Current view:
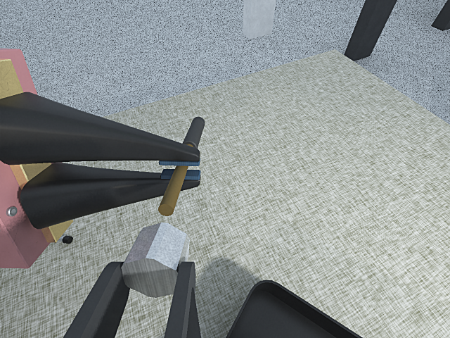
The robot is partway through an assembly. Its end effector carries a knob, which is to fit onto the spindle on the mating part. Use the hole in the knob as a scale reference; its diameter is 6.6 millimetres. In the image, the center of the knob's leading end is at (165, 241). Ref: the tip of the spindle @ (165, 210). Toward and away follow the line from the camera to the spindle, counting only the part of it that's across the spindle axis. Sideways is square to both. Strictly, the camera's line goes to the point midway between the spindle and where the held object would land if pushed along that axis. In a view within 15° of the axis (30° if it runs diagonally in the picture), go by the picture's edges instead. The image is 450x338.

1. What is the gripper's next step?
Tilt the knob's tail end 2 degrees right, pivoting on its leading end. Shift the knob 3.8 mm left and 4.0 mm closer to the camera. Then slide it straight on.
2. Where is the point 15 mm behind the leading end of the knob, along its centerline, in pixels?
(151, 278)
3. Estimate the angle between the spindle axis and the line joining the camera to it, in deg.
43 degrees
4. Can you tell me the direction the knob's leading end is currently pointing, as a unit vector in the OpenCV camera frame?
[0.07, -0.50, 0.87]
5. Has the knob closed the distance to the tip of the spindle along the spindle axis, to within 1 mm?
No
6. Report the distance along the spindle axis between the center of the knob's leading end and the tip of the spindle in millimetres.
12.0 mm
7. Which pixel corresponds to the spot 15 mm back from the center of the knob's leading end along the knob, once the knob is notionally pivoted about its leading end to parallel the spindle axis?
(153, 278)
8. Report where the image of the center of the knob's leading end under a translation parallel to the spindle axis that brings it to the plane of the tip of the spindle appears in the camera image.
(172, 219)
